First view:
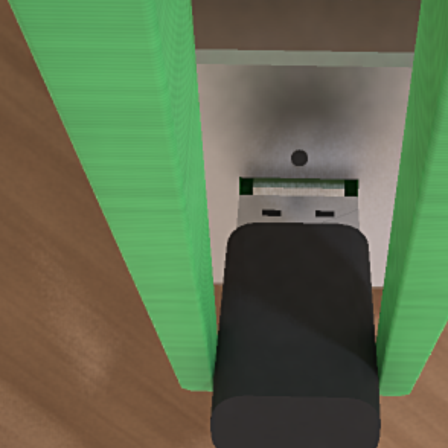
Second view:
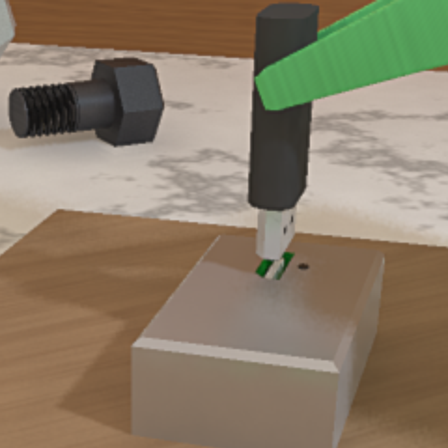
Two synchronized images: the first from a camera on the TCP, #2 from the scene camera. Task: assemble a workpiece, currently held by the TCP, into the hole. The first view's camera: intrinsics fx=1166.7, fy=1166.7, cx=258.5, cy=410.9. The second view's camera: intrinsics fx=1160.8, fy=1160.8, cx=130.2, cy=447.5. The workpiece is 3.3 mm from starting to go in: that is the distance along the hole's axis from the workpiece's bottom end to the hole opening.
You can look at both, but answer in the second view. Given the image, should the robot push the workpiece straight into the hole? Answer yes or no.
Yes. It's lined up and straight, so slide it straight in.
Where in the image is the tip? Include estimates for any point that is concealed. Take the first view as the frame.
[298, 211]
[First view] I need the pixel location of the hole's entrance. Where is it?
[298, 196]
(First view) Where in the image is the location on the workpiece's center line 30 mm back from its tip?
[296, 366]
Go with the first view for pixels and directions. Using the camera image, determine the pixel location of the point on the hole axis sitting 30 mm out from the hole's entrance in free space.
[294, 345]
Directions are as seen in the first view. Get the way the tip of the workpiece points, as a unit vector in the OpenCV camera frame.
[0.03, -0.65, 0.76]
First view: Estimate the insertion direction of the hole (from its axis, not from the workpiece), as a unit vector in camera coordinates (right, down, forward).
[0.04, -0.65, 0.76]
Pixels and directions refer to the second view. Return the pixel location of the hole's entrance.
[274, 264]
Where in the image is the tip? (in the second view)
[274, 246]
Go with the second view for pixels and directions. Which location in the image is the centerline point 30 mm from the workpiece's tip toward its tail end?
[284, 72]
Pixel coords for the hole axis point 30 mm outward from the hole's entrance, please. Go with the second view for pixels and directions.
[284, 92]
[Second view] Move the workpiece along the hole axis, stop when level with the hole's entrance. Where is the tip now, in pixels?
[273, 264]
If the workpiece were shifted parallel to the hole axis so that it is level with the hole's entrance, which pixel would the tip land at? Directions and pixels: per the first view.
[298, 197]
